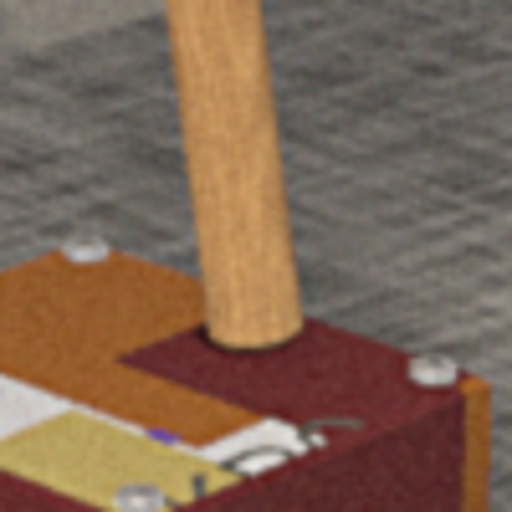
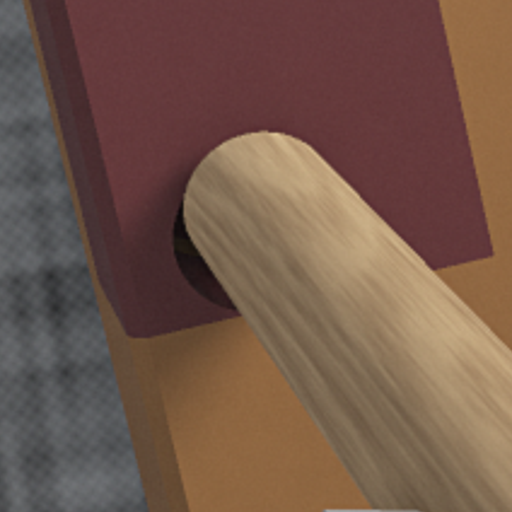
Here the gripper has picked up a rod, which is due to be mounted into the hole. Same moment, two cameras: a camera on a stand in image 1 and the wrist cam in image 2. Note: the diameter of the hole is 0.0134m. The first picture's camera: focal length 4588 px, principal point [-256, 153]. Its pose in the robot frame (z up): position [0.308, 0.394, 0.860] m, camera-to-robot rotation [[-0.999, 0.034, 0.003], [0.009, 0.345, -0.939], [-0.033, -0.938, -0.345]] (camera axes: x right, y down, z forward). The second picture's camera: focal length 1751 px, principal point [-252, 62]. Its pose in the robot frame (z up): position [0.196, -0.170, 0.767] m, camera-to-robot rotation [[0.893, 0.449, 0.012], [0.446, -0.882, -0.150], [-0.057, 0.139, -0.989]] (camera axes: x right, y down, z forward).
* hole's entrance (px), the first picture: [243, 333]
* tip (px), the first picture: [257, 335]
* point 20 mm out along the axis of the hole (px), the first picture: [244, 196]
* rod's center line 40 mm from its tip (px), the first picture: [219, 52]
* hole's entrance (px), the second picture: [251, 236]
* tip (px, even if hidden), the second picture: [255, 199]
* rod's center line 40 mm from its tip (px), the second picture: [437, 423]
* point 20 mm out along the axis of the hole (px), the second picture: [312, 300]
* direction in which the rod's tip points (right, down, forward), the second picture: [-0.01, -0.28, 0.96]
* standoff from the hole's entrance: 1.0 mm
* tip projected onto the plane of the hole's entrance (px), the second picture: [252, 197]
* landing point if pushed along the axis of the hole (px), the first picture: [257, 341]

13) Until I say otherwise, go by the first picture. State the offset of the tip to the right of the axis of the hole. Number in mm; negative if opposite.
1.9

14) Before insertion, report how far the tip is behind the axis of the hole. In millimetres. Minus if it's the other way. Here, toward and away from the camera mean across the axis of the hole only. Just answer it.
-2.9

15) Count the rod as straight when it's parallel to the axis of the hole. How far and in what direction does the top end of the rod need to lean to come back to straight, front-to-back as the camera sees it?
5° toward the camera

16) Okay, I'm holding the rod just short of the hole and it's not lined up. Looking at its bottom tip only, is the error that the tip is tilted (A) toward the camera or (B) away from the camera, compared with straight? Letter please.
A

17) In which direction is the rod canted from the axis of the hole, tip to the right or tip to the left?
right

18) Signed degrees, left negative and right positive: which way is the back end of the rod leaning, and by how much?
-8°

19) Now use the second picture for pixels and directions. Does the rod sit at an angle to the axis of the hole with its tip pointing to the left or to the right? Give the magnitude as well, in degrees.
left, 4 deg

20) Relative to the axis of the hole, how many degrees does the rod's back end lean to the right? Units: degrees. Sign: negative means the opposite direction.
4
